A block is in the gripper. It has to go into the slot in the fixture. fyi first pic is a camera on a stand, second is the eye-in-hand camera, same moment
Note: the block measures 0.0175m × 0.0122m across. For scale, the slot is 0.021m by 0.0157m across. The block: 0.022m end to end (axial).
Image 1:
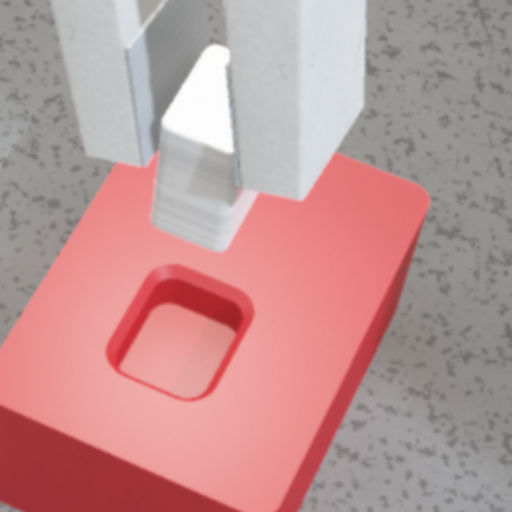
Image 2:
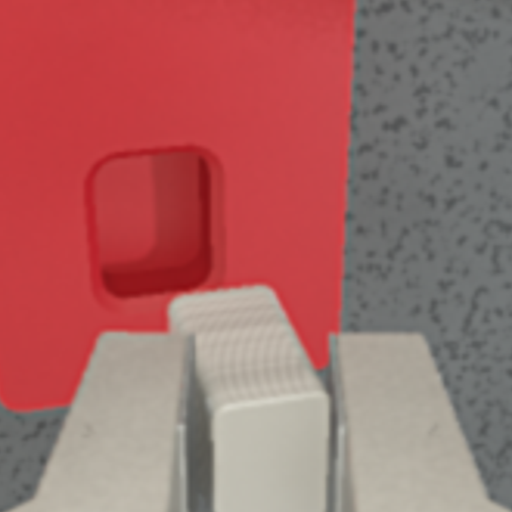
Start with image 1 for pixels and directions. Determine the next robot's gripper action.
It's lined up and straight, so push it straight in.
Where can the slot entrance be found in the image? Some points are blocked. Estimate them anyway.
[180, 331]
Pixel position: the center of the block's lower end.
[208, 199]
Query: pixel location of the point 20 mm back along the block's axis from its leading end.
[222, 109]
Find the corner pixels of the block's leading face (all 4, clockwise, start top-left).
[195, 143], [269, 173], [222, 257], [146, 225]
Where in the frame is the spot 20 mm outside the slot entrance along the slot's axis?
[191, 257]
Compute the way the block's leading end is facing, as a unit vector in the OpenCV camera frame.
[-0.04, 0.56, 0.83]
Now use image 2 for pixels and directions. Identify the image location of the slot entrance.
[157, 232]
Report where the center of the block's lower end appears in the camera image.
[221, 355]
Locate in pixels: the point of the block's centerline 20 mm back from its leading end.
[266, 456]
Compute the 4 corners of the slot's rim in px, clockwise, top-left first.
[94, 166], [212, 153], [215, 293], [104, 307]
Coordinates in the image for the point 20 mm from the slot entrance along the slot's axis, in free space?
[188, 305]
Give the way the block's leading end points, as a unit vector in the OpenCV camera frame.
[-0.26, -0.58, 0.77]
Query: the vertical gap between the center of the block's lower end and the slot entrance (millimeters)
33.6 mm
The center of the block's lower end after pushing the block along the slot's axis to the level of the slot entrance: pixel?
[163, 225]
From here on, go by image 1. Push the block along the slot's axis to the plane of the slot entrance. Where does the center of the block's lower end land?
[188, 328]
